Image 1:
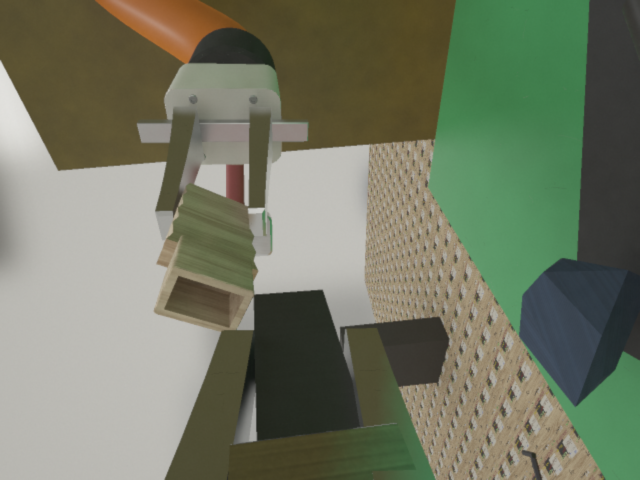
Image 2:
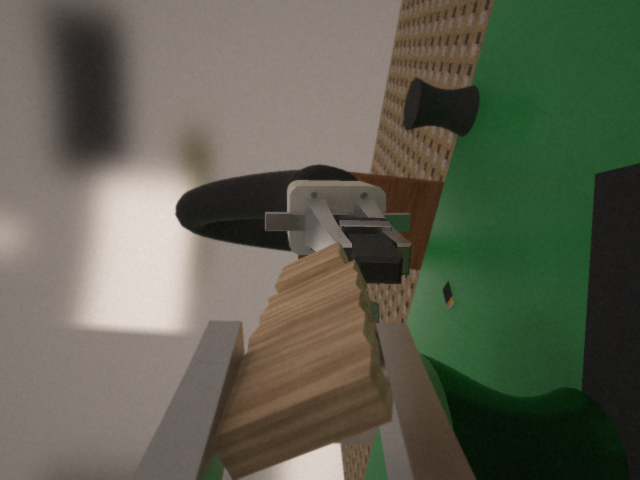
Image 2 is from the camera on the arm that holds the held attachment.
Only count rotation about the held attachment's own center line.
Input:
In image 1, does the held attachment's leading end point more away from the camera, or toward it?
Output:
Toward
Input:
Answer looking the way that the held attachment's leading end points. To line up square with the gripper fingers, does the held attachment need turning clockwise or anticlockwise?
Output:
Clockwise
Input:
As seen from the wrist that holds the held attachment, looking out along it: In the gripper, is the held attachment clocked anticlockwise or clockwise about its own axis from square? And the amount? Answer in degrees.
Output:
27° anticlockwise
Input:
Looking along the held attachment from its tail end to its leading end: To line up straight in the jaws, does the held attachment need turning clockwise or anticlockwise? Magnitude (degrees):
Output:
27° clockwise
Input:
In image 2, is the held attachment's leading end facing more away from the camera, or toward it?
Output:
Away
